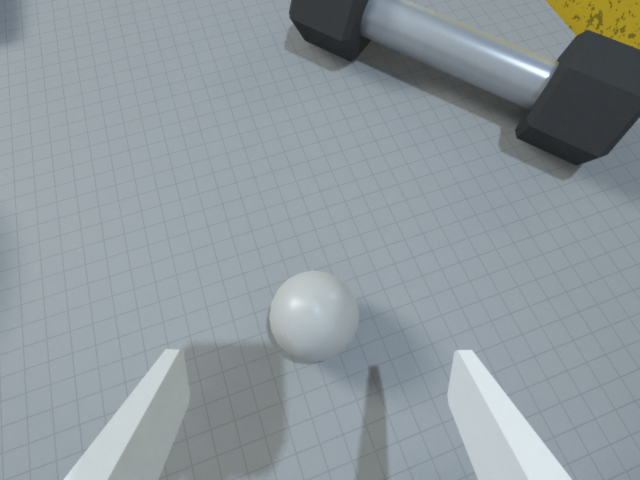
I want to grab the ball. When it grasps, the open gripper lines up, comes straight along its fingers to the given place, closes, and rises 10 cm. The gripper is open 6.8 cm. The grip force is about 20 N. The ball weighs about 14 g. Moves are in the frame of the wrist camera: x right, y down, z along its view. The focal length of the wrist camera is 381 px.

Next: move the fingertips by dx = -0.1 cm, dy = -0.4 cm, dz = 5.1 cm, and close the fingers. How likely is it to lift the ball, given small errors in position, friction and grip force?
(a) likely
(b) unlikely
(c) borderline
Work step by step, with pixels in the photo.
Open fingertips: (228, 317) and (402, 318)
Their height above the table: 2.1 cm
Way in: clear.
The fingers overlap it by 1.4 cm from their tips.
Width at the pads: 3.4 cm
Once gripped, the pads press on it about 15° from head-on.
Weight: about 14 g
Center of mass: (314, 315)
The pads can hold that.
Answer: a

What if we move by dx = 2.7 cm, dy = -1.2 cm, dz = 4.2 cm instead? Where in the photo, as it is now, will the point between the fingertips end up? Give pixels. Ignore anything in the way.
(392, 300)
